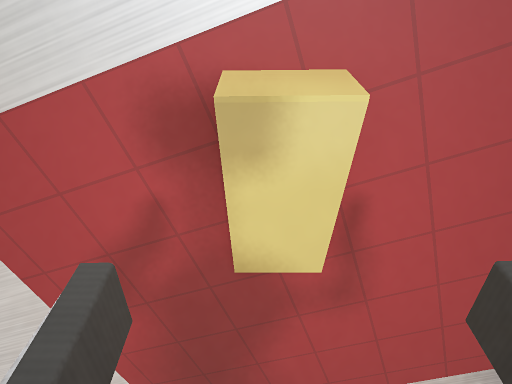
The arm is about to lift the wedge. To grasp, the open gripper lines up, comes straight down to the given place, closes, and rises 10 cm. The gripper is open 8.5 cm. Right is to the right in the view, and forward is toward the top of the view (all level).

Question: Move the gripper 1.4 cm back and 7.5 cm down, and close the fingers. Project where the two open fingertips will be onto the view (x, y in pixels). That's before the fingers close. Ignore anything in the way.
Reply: [186, 182] and [376, 180]

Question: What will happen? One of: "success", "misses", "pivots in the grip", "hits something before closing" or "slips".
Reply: success
